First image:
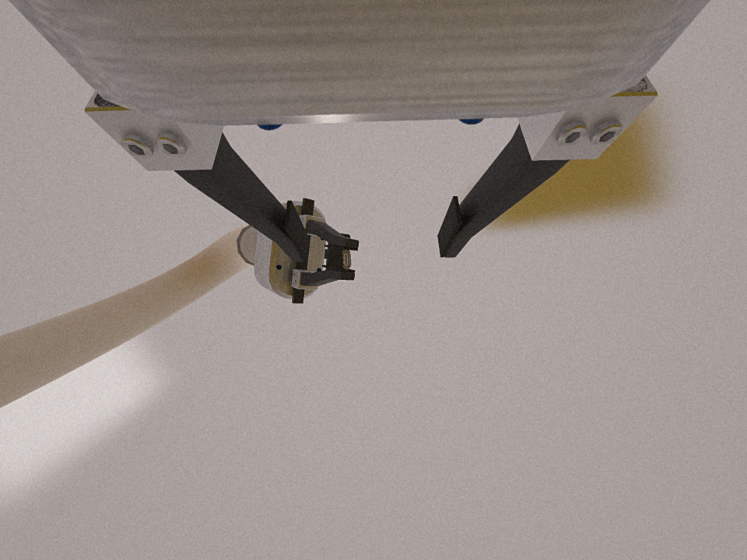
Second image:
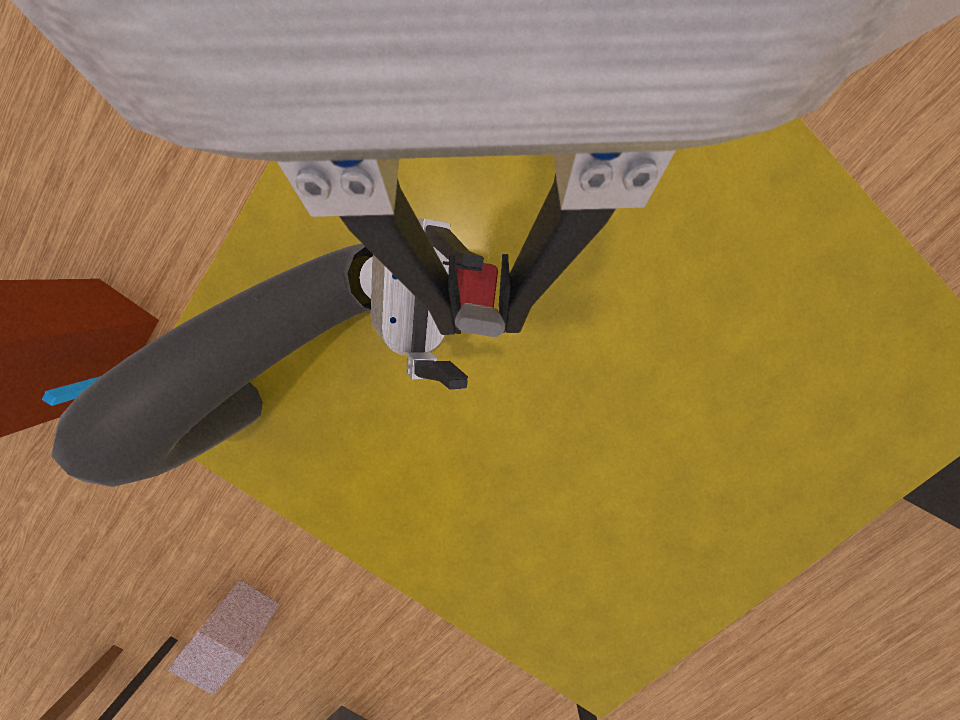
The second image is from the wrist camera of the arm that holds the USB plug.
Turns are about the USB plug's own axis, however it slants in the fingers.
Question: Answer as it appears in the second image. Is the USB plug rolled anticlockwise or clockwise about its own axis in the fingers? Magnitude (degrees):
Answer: clockwise, 11.3°
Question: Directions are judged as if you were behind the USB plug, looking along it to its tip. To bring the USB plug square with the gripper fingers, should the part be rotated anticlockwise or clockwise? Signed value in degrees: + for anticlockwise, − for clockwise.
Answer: 11.3
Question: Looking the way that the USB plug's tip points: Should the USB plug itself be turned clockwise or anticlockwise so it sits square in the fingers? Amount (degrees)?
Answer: anticlockwise, 11.3°
